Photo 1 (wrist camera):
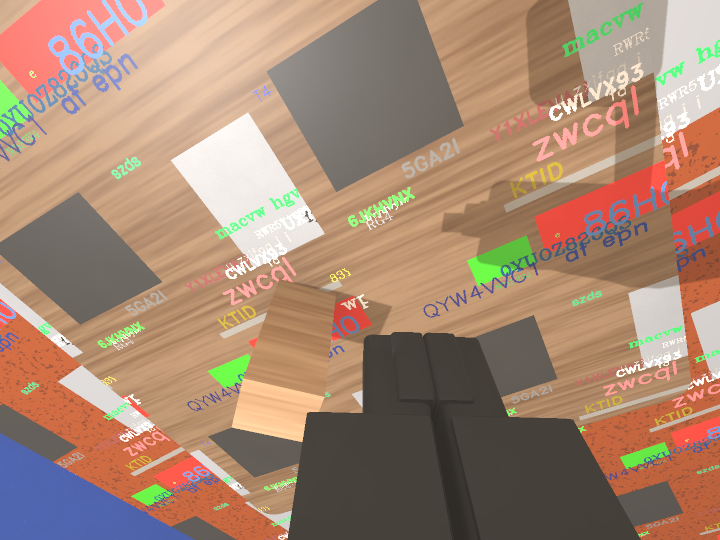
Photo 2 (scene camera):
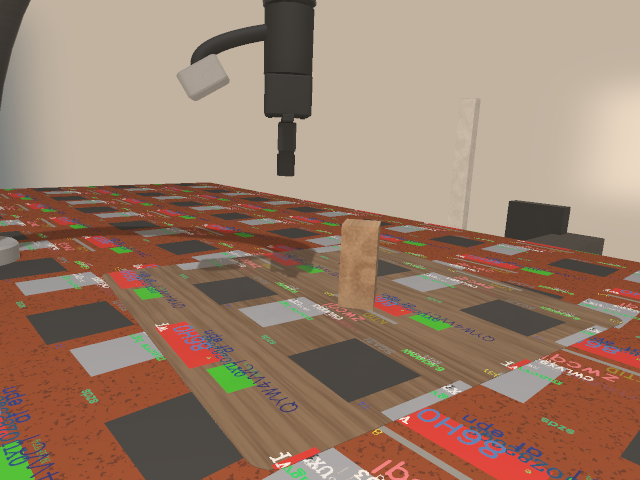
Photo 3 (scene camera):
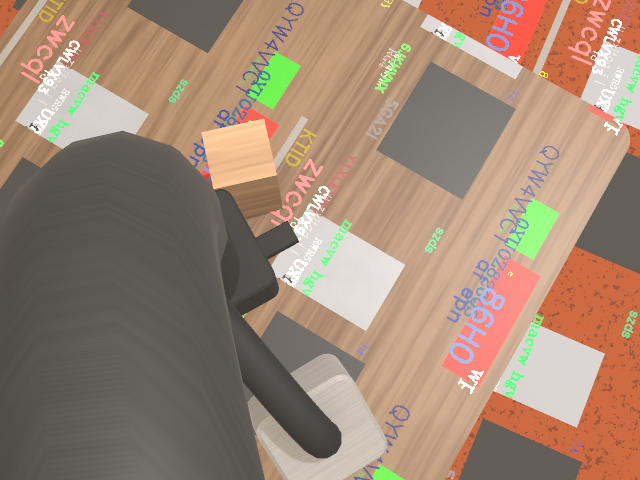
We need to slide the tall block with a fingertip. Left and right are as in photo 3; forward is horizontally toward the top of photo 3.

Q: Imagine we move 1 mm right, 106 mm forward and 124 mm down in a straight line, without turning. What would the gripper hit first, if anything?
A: The tall block
